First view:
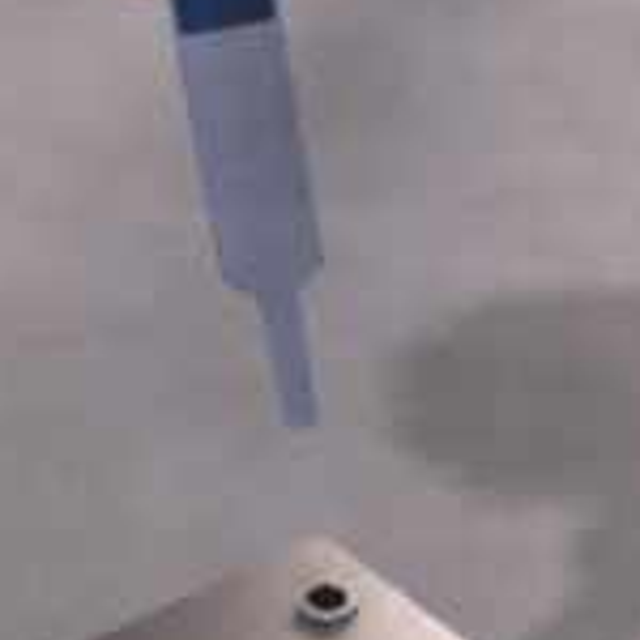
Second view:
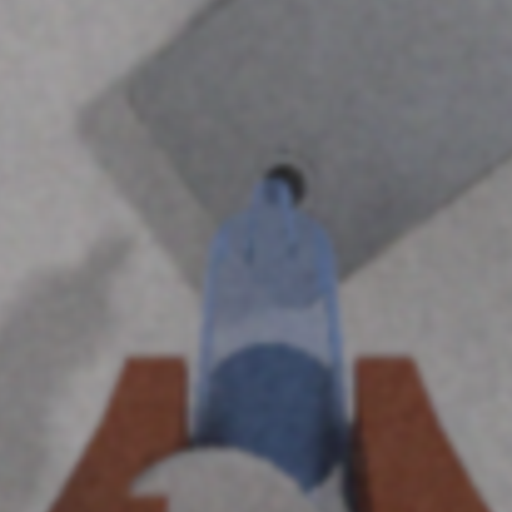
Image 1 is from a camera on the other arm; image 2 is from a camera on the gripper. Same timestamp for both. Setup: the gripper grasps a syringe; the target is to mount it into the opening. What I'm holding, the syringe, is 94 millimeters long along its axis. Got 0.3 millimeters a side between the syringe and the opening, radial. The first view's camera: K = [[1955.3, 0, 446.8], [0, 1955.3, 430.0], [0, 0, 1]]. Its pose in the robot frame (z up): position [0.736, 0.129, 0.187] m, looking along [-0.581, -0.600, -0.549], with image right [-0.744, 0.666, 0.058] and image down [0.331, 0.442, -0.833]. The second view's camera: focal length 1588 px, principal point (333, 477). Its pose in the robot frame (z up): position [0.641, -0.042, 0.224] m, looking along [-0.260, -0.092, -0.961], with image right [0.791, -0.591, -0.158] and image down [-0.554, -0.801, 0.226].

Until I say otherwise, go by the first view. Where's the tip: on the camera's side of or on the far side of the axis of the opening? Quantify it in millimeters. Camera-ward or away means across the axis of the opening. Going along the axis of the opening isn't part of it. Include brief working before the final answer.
Tip at (301, 423), opening at (326, 598)
Gap along the axis ≈ 27.8 mm
Pushed straight in, it lands at (298, 600)
Its miss has a component of 2.8 px towards the camera
Scale that way ≈ 4.74 px/mm
Offset = 2.8 / 4.74 = 0.6 mm
Answer: camera's side, 0.6 mm
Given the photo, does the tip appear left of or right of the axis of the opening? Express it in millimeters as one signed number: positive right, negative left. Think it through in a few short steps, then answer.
Tip at (301, 423), opening at (326, 598)
Gap along the axis ≈ 27.8 mm
Pushed straight in, it lands at (298, 600)
Its miss has a component of 28.8 px left
Scale that way ≈ 7.61 px/mm
Offset = 28.8 / 7.61 = 3.8 mm
Answer: -3.8
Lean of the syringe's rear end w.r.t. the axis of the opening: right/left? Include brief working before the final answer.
Tip at (301, 423)
50 mm back along its center line: (226, 17)
If it were straight, that would be at (309, 43)
The difference has a component of 87.7 px left
At about 8.89 px/mm, that's 87.7 / 8.89 = 9.9 mm
Its rear end leans asin(9.9 / 50) = 11° that way, so its tip points right
Answer: left
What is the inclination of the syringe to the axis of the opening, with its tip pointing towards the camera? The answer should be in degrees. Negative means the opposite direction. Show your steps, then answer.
If it were straight, the syringe would be seen about 57° from end-on
It's seen about 73° from end-on
Its rear end leans 73 - 57 = 16° away from the camera, so its tip points towards the camera
Answer: 16
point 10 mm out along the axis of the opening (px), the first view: (328, 537)
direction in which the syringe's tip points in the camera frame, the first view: [0.15, 0.94, 0.30]
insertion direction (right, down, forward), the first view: [-0.06, 0.83, 0.55]
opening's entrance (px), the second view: (284, 186)
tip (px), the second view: (271, 196)
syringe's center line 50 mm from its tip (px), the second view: (270, 409)
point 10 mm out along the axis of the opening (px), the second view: (268, 190)
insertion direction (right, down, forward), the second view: [0.16, -0.23, 0.96]
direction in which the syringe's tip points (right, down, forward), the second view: [-0.03, -0.50, 0.87]
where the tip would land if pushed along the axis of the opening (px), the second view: (314, 183)
